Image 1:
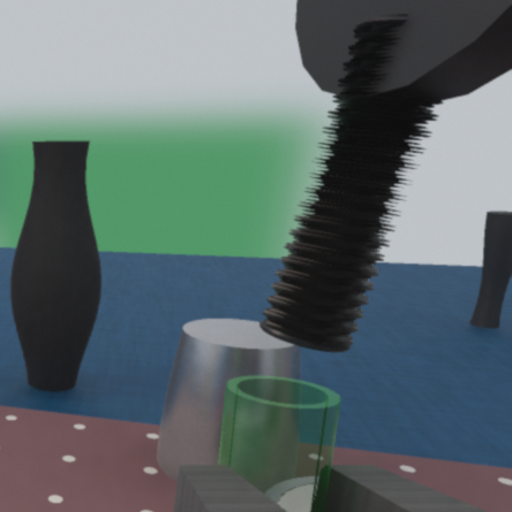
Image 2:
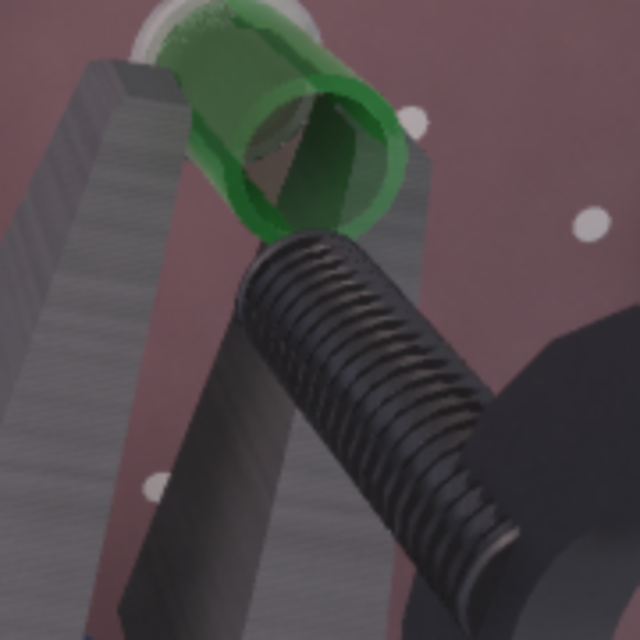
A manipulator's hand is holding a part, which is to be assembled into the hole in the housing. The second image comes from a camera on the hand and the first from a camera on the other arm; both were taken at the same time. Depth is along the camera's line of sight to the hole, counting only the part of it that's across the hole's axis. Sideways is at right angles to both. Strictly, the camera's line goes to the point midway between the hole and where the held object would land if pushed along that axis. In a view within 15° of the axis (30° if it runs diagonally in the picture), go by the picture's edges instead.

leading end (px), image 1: (302, 337)
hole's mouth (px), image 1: (281, 390)
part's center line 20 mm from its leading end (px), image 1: (364, 162)
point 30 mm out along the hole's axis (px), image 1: (311, 151)
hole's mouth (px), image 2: (315, 164)
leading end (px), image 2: (301, 289)
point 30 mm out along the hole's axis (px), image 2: (469, 324)
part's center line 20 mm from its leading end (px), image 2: (433, 451)
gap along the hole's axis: 9 mm
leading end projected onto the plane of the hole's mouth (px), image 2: (267, 246)
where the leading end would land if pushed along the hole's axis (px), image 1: (293, 408)
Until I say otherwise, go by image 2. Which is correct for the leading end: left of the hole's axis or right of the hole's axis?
left
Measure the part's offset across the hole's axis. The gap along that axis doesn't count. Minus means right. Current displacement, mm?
3 mm
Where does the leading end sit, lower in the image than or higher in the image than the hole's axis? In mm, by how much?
6 mm lower
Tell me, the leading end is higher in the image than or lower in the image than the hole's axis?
lower
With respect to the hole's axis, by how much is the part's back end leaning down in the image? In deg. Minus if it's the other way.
8
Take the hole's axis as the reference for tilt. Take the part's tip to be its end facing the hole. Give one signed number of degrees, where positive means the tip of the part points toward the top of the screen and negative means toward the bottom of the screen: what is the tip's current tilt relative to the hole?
8
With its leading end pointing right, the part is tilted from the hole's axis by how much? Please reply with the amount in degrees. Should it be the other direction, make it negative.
-7
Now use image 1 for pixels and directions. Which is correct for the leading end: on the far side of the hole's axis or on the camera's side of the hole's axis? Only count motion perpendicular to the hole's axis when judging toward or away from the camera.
camera's side
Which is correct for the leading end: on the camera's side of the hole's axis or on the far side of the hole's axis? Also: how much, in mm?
7 mm to the camera's side
